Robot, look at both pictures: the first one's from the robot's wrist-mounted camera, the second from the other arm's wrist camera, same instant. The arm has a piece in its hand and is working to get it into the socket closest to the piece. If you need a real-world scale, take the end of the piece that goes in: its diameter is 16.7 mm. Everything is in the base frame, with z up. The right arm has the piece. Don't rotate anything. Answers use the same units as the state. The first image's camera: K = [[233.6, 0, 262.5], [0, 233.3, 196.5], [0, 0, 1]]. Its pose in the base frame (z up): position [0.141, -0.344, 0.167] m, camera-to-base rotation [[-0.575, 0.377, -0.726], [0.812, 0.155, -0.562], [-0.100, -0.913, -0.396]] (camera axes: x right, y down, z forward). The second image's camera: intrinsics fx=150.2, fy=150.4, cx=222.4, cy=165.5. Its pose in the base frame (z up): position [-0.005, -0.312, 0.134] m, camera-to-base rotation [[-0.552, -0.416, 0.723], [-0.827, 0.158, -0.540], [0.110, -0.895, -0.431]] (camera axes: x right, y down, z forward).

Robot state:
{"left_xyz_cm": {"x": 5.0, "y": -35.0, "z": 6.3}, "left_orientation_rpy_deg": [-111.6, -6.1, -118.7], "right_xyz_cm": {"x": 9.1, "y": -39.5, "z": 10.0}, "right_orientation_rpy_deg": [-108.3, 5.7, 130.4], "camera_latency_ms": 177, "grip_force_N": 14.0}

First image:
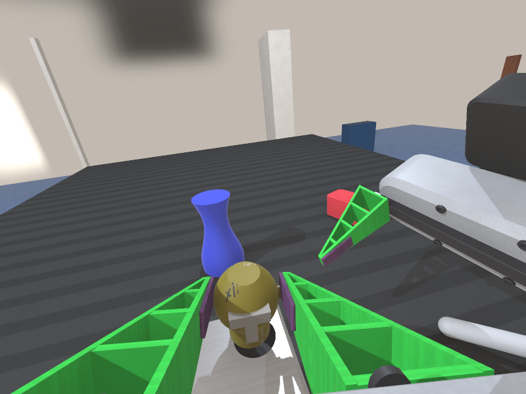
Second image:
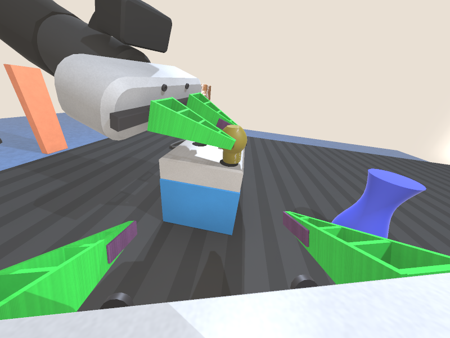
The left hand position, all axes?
{"x": 5.0, "y": -35.0, "z": 6.3}
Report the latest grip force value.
14.0 N
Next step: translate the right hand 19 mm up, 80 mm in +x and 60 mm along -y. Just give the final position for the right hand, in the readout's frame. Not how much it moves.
{"x": 17.1, "y": -45.5, "z": 11.9}
